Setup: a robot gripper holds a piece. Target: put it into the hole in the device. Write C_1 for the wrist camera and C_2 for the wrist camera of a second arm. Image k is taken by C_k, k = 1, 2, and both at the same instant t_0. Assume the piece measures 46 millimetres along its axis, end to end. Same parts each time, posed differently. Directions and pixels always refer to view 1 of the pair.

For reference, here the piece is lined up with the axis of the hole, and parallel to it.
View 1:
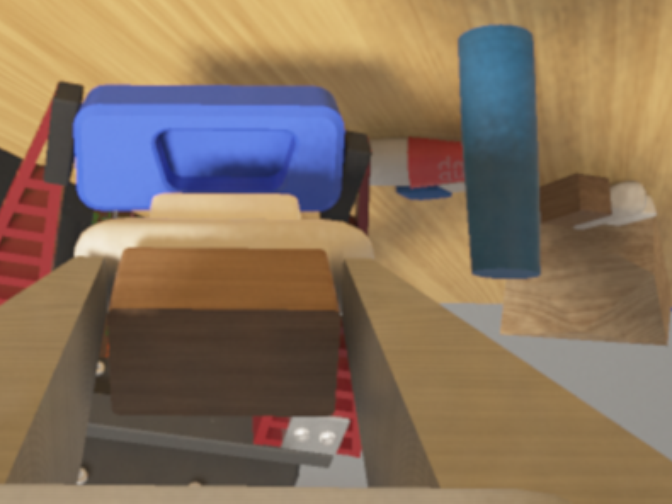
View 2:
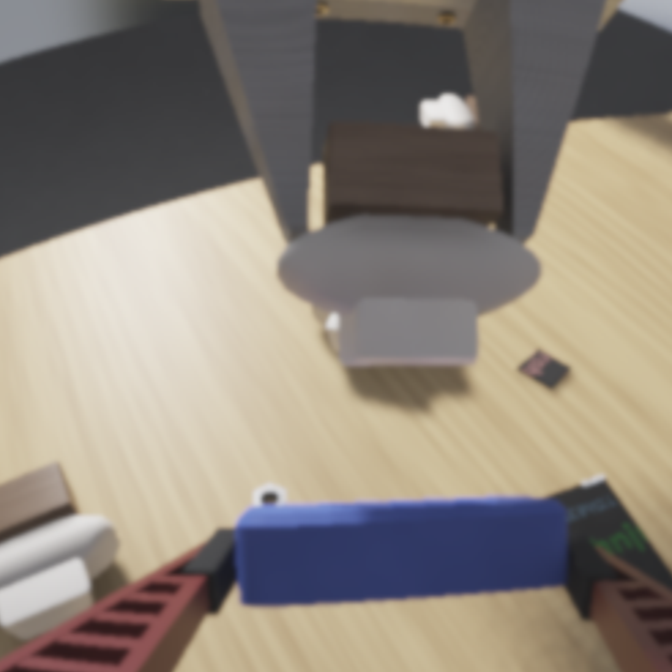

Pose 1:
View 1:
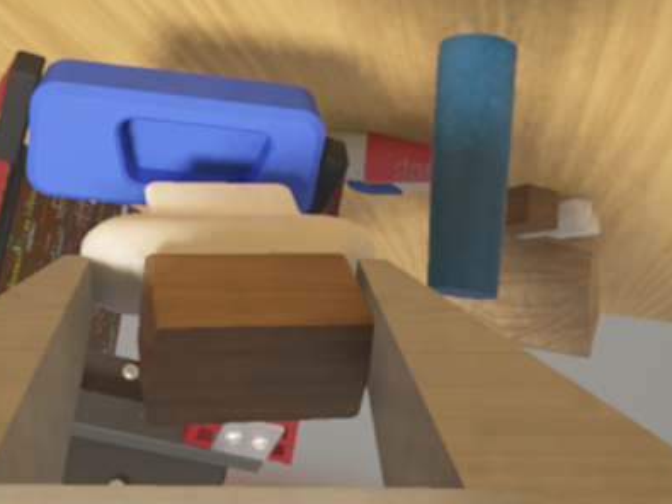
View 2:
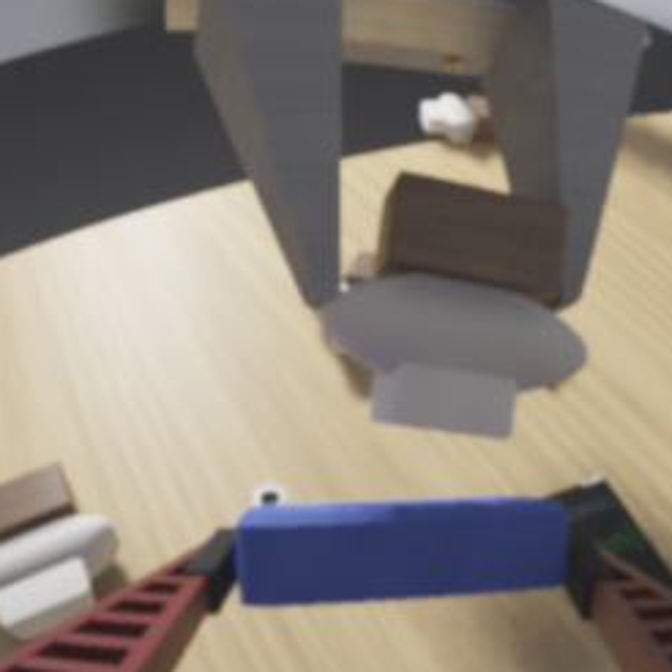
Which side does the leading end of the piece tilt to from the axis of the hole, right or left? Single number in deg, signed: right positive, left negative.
-8.3
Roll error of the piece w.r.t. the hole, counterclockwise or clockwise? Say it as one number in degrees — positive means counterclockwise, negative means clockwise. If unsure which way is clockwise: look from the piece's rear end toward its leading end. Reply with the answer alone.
1.2
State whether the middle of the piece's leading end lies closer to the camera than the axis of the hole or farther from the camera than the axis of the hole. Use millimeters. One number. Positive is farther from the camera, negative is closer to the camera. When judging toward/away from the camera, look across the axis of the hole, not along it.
4
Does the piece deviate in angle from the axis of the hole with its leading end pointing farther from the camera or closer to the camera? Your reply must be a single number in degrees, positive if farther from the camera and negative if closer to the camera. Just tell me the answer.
-3.7
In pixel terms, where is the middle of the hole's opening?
(192, 159)

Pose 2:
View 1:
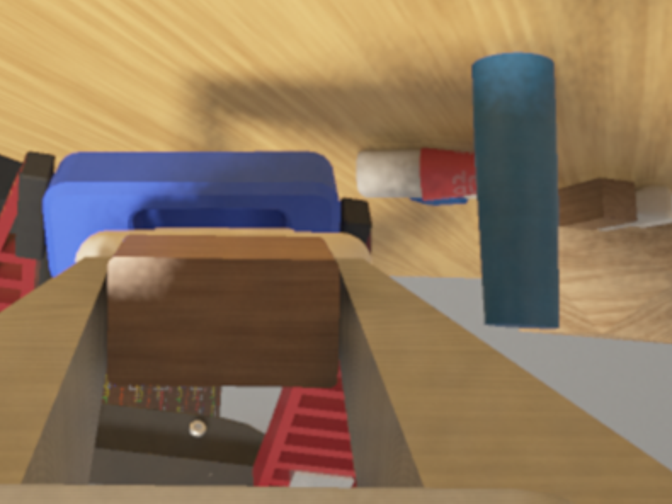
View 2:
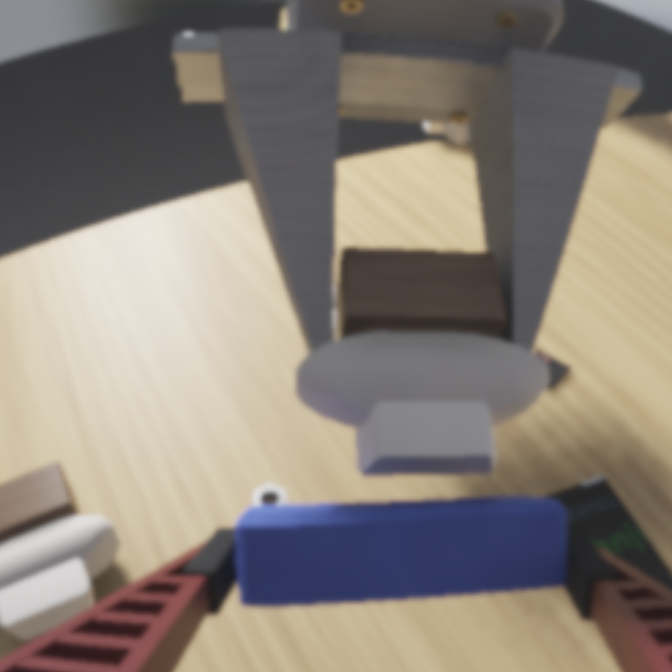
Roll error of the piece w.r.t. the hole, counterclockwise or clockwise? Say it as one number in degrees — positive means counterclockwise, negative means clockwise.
-1.2
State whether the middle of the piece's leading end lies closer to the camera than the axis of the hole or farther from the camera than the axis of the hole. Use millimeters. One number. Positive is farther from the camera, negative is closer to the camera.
-2
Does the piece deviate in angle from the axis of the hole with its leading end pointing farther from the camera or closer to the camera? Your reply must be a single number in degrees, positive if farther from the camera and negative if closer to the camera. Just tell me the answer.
21.3
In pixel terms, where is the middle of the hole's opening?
(209, 242)
